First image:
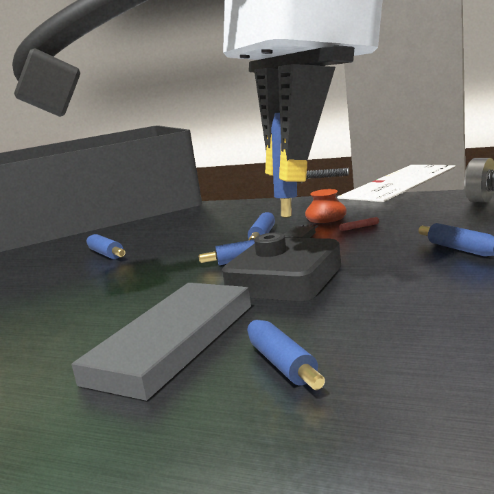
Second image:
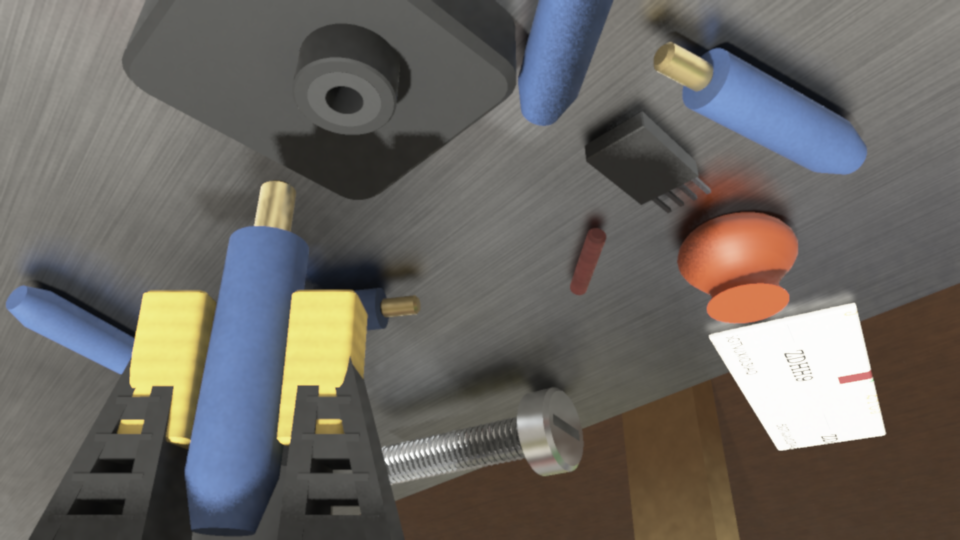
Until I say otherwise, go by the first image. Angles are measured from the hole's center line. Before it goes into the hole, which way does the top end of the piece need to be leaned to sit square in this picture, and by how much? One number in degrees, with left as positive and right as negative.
5°

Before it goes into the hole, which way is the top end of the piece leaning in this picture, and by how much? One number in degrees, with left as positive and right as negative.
-5°

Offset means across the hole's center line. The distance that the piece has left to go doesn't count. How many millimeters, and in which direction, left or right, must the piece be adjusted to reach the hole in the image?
10.2 mm, left

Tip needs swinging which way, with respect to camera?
Away from the camera.

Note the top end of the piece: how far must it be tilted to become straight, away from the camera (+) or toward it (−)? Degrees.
-2°

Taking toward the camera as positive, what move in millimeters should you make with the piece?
-7.6 mm
